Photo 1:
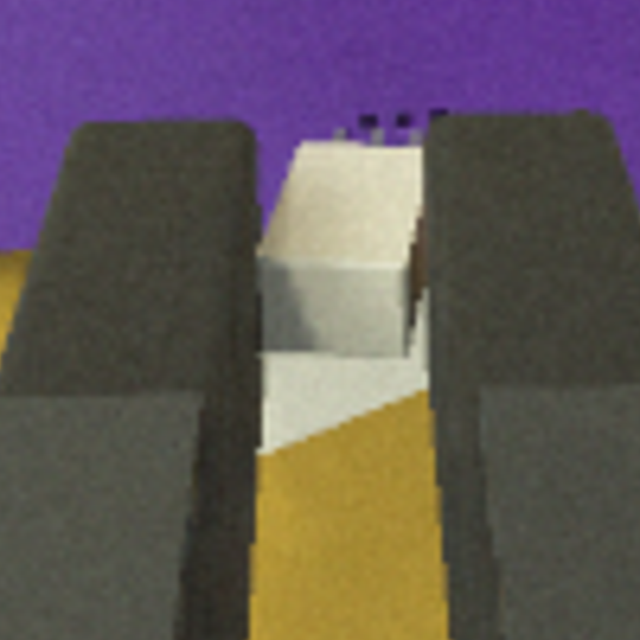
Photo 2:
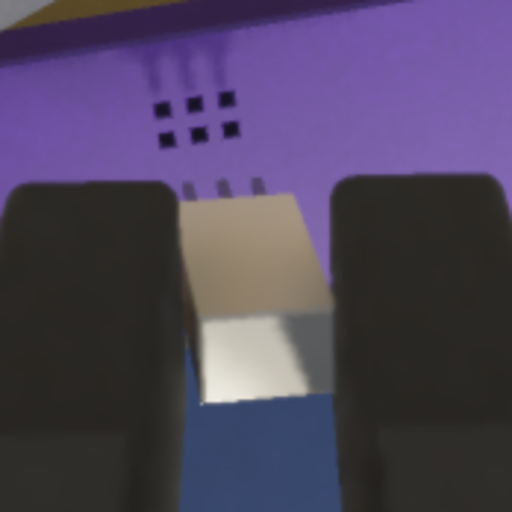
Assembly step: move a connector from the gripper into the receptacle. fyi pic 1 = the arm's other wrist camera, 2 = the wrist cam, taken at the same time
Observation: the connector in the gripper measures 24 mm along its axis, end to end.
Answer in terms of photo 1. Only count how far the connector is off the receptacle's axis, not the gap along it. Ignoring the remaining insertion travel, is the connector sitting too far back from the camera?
No.

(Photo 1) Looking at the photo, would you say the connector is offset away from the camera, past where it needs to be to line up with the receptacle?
No

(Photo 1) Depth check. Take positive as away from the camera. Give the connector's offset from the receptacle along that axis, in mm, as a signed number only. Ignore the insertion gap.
-2.4

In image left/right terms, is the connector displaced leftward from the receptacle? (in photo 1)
Yes

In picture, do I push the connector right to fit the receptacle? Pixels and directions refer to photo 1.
Yes

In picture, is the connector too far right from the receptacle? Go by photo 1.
No

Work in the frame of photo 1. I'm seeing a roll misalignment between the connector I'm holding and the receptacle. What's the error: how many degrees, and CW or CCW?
5.8° CW
